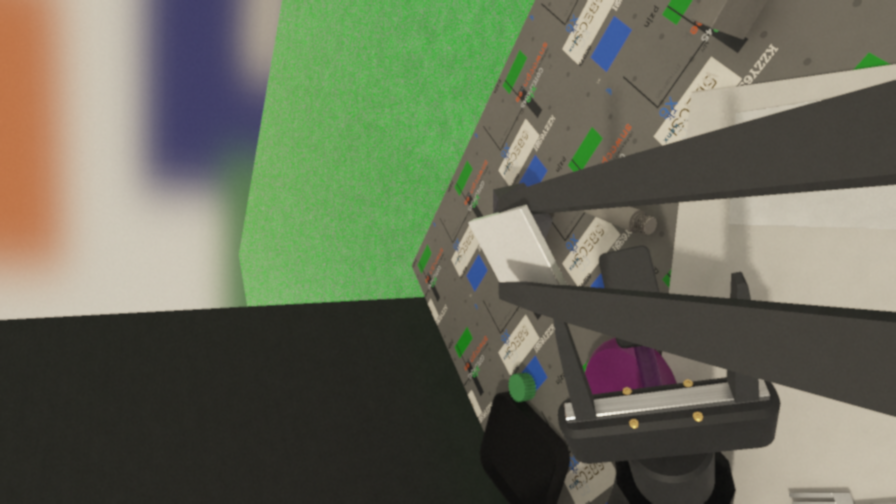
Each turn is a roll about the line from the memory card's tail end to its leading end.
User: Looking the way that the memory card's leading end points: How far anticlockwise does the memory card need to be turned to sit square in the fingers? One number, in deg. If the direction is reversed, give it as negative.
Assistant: -29
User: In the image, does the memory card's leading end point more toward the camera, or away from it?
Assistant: Away
